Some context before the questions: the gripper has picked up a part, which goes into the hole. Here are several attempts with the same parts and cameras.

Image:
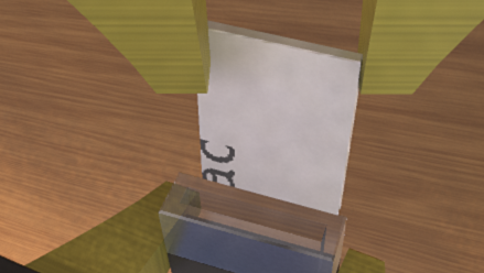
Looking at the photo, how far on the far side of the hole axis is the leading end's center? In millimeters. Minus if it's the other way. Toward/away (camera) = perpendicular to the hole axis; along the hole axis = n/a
1.4
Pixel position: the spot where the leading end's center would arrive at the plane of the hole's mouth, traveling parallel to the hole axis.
(270, 206)
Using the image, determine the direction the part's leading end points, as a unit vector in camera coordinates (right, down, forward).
[-0.02, 0.72, 0.69]

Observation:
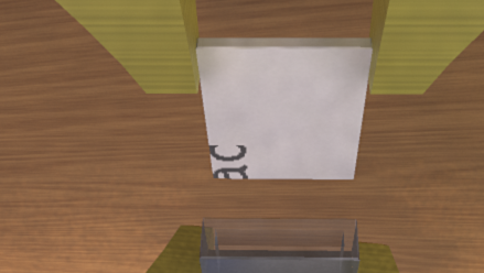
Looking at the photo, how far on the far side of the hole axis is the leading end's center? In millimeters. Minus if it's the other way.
-0.2
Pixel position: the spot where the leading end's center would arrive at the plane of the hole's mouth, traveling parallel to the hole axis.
(283, 238)
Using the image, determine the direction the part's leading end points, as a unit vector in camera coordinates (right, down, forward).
[0.02, 0.61, 0.79]

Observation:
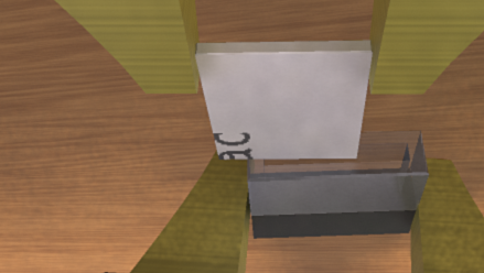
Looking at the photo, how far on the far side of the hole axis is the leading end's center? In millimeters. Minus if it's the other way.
-0.8
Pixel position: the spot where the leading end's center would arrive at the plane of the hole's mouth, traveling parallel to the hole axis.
(287, 155)
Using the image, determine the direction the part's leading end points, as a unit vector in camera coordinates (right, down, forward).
[0.05, 0.48, 0.87]

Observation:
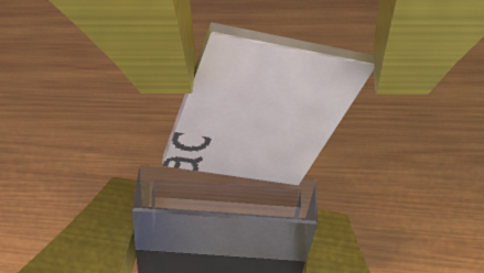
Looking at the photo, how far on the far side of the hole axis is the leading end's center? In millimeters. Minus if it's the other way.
2.7
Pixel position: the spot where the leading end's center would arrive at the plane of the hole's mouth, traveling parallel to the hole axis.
(230, 180)
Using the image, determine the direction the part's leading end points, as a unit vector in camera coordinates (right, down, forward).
[-0.31, 0.59, 0.75]

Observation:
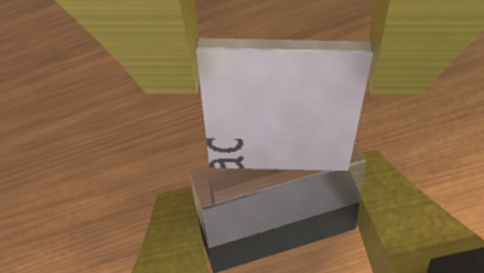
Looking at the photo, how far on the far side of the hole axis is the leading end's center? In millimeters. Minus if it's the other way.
-3.6
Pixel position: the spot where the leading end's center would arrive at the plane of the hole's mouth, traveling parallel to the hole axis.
(279, 180)
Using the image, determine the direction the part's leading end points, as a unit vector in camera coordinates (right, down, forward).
[-0.01, 0.55, 0.83]

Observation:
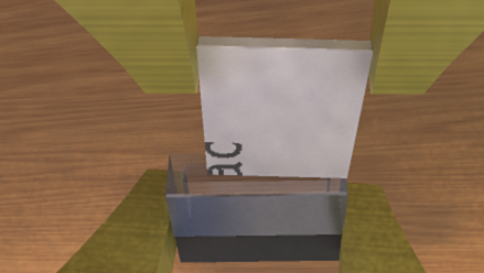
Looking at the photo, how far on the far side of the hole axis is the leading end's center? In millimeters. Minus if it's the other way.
-0.4
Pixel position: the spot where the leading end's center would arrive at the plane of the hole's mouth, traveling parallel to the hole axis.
(277, 173)
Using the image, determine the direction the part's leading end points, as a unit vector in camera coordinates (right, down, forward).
[-0.02, 0.60, 0.80]
